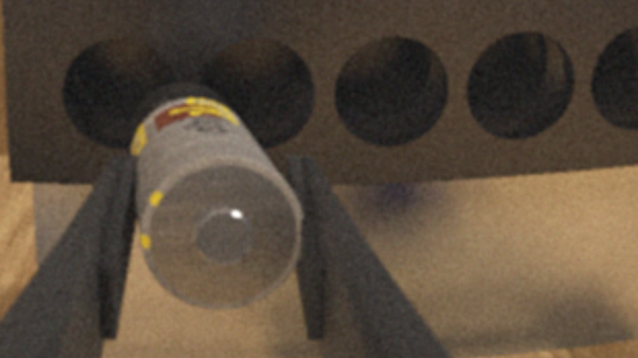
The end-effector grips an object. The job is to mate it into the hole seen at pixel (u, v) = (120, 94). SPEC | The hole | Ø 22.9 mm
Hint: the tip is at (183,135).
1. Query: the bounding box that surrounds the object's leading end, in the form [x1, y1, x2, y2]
[129, 82, 237, 187]

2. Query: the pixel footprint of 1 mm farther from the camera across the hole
4.8

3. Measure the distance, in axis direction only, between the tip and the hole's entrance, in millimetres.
2.9 mm

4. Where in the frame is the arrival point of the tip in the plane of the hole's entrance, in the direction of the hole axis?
(183,130)

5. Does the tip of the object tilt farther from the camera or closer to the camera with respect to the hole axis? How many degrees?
Farther, 9°

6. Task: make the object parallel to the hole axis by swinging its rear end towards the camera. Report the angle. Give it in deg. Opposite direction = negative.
-9

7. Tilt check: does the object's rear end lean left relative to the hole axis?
No

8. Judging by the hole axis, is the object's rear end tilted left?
No

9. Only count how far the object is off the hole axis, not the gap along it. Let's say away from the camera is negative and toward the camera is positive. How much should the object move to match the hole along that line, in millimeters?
+4.9 mm

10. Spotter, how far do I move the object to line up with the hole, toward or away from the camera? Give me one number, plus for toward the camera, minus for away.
+4.9 mm

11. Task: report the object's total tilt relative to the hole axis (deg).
10°
